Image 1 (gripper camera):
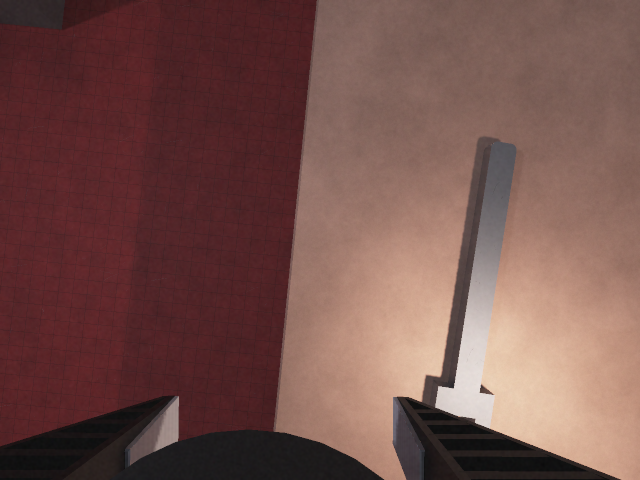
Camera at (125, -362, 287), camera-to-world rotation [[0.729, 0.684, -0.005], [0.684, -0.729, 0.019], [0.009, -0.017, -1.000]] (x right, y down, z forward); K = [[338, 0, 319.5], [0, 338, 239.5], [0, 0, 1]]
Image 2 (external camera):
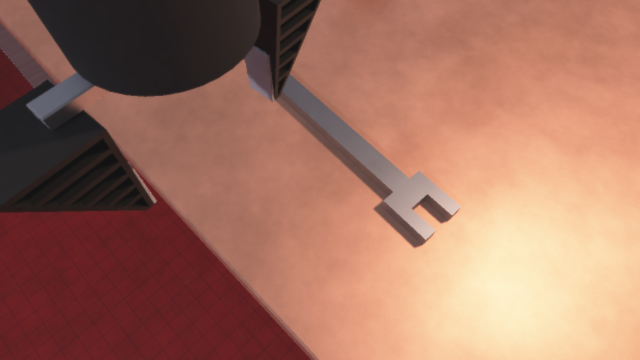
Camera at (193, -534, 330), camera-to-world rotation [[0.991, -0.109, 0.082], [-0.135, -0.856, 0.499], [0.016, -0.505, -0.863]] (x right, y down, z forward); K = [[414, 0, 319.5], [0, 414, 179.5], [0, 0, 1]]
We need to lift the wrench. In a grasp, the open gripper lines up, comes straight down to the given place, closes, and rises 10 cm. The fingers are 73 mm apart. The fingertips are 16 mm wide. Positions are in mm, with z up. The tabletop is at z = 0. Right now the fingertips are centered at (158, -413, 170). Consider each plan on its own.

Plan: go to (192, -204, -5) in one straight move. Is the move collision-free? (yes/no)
no

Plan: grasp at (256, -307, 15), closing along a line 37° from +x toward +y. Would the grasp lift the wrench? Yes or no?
No

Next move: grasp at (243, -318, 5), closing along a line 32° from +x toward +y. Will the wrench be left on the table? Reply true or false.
false

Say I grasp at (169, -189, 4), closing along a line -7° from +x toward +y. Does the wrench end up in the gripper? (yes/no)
no

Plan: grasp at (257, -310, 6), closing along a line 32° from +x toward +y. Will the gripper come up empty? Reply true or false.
false

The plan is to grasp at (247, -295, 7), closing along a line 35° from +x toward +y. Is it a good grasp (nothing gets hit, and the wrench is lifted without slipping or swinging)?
Yes.

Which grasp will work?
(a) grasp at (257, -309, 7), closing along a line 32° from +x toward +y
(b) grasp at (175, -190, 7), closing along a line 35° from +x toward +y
(a)

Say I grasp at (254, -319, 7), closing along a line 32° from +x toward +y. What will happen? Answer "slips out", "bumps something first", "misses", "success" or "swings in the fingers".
success

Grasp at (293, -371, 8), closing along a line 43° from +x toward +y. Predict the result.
It swings in the fingers, since they grip too far from its center of mass.

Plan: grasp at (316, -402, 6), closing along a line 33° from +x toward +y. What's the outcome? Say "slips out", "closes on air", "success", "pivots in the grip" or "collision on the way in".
pivots in the grip

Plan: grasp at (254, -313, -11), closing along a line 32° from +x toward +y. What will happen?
A finger hits the table on the way in.
